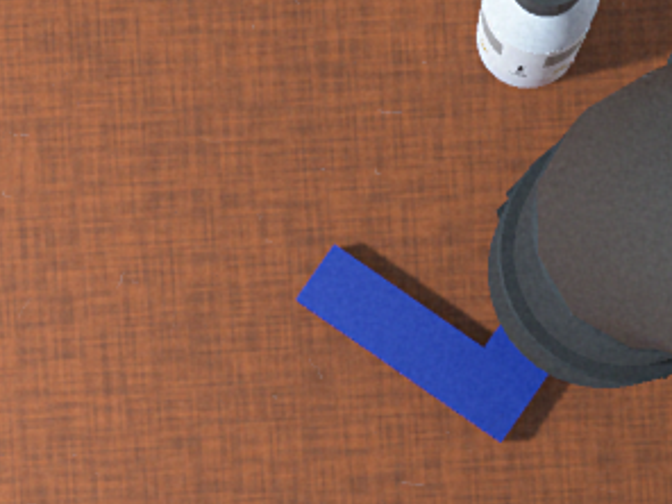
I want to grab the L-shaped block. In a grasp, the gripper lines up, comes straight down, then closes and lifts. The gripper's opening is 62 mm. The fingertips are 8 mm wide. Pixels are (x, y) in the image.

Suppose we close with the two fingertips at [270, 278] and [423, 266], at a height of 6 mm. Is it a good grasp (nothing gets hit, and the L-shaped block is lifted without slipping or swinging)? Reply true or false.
false
